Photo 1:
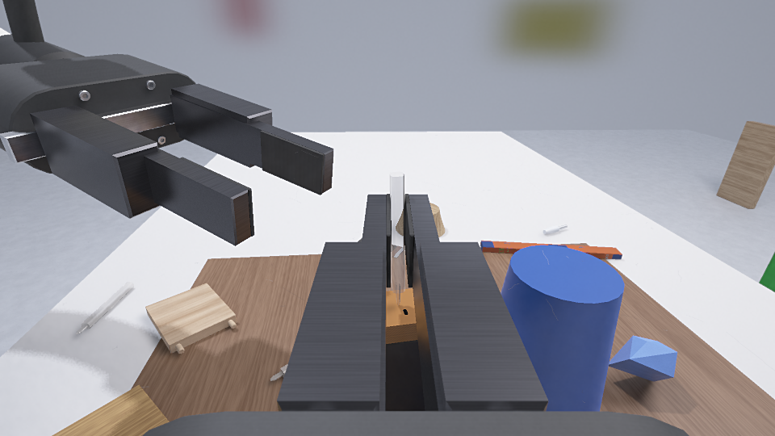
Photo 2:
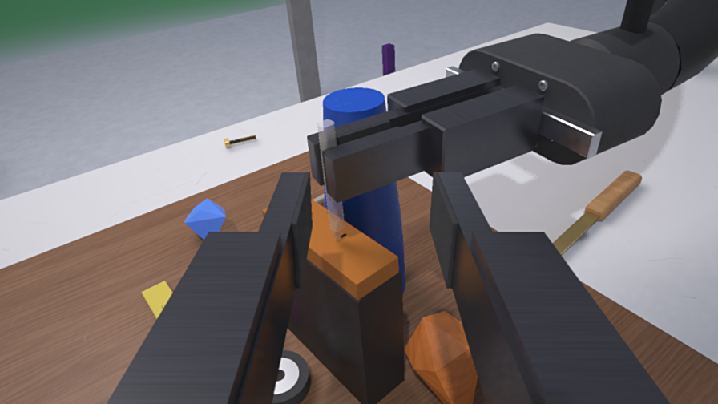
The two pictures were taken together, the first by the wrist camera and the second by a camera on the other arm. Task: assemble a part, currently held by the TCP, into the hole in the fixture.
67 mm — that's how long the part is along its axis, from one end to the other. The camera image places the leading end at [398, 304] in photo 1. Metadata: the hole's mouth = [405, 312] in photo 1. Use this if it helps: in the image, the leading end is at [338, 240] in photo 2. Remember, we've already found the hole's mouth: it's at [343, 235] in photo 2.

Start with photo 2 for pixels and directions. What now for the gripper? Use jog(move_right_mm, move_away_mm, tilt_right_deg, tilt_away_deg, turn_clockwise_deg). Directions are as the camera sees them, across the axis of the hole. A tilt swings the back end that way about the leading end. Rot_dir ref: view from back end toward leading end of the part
jog(2.6, 4.9, 0, 2, -1)
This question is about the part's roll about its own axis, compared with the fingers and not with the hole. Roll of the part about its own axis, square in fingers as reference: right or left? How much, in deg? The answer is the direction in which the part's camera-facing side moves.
Hard to tell from this view: somewhere between 2 degrees left and 28 degrees right. A closer look or another angle would help.
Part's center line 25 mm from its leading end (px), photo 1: [397, 260]
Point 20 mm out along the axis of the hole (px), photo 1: [407, 277]
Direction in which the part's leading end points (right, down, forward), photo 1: [0.02, 0.91, 0.42]
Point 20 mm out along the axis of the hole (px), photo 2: [339, 204]
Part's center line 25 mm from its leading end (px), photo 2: [334, 202]
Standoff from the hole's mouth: 1 mm
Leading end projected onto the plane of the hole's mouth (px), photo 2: [338, 242]
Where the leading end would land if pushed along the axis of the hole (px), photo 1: [398, 306]
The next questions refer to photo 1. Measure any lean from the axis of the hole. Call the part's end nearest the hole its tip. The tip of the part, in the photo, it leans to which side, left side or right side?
right
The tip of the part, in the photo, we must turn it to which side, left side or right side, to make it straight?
left
